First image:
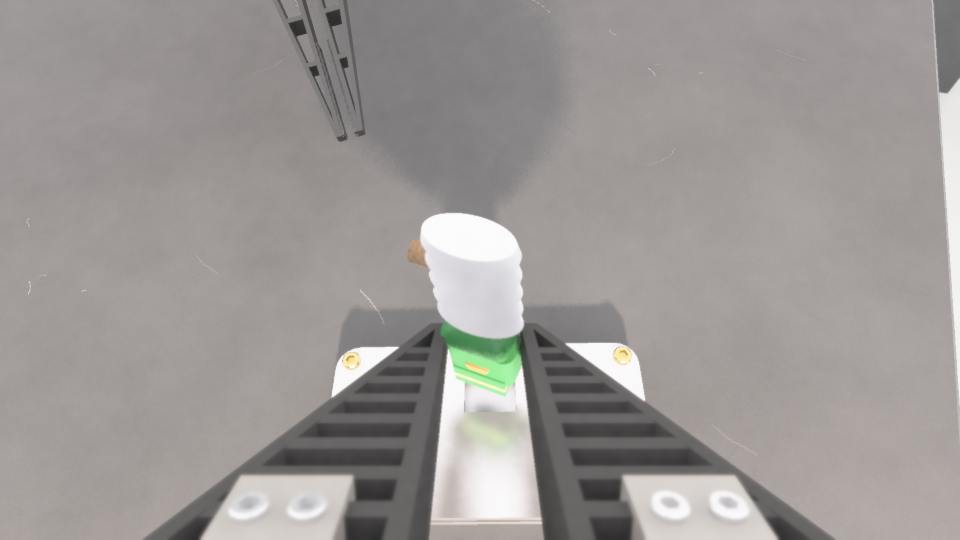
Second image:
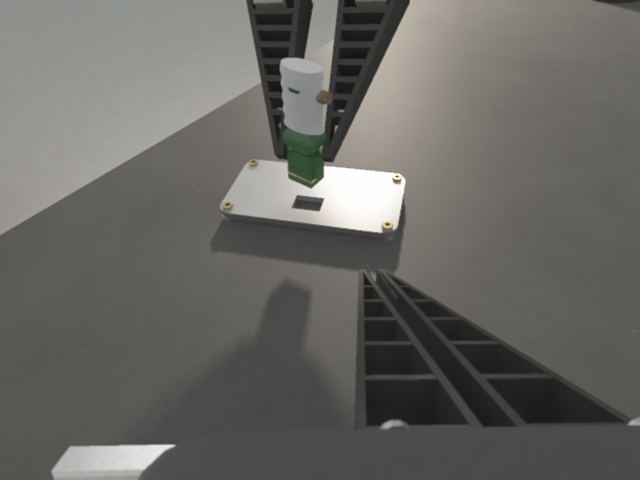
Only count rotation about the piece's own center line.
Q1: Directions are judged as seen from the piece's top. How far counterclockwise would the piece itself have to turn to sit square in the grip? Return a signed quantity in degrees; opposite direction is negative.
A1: 23

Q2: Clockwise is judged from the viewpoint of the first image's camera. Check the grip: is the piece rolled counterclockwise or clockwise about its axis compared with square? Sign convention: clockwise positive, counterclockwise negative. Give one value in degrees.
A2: 23

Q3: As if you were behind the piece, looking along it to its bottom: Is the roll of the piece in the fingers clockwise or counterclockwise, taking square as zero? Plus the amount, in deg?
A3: Clockwise, 23°

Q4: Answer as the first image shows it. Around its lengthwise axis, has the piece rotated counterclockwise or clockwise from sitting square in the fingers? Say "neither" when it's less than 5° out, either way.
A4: Clockwise
